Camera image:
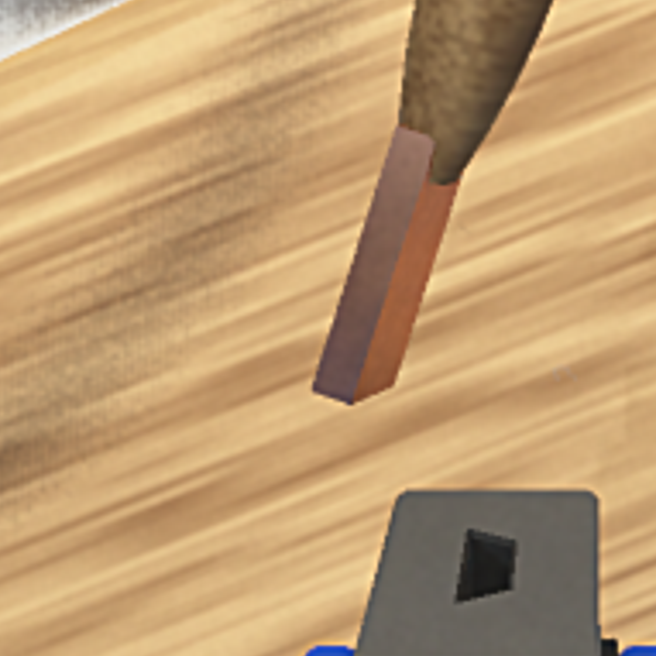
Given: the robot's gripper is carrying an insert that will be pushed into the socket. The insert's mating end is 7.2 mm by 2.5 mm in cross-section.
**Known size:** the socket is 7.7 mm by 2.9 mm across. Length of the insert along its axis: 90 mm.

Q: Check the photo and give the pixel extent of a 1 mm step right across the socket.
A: 15.2

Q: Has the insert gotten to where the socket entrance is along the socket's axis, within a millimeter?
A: no

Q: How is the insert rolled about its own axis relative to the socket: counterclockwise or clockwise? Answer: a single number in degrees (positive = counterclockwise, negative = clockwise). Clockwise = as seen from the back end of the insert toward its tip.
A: -26.5

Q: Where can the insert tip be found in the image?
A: (357, 388)

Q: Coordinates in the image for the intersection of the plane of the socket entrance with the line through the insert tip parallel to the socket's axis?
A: (359, 566)

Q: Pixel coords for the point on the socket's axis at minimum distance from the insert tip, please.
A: (487, 386)

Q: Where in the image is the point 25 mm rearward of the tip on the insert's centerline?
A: (474, 26)

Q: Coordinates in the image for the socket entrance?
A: (488, 564)

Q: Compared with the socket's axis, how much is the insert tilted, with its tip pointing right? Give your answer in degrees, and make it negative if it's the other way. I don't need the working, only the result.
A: -18.1
